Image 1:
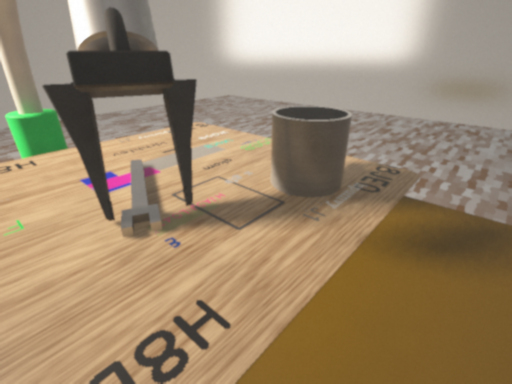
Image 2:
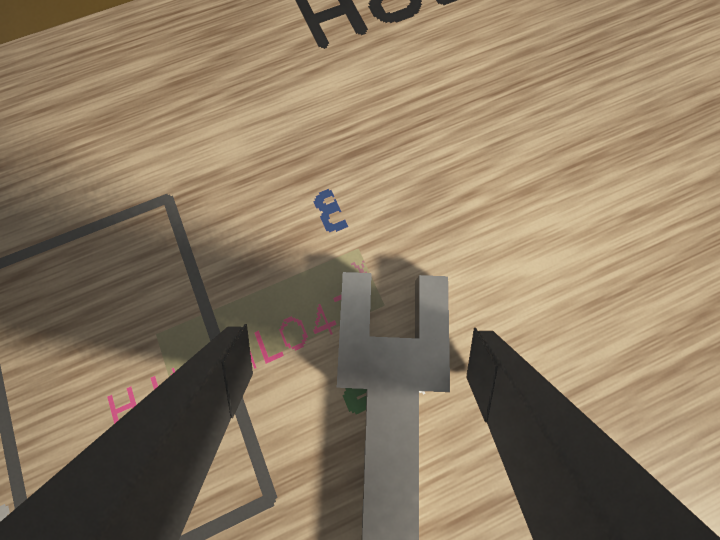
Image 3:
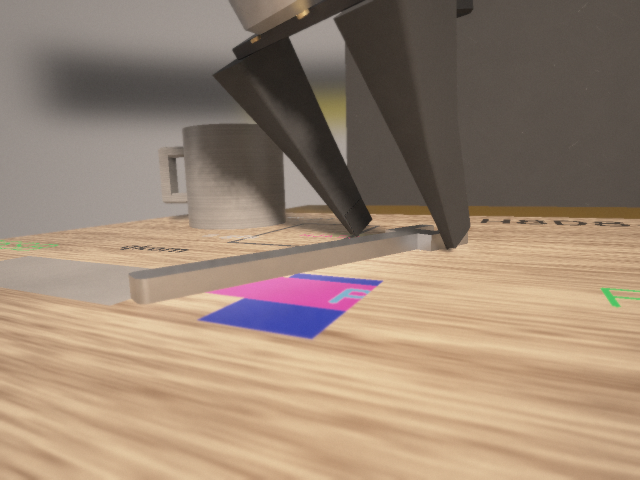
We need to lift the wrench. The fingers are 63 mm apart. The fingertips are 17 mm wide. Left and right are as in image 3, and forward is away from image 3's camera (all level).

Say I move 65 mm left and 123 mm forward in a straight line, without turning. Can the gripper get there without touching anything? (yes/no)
no
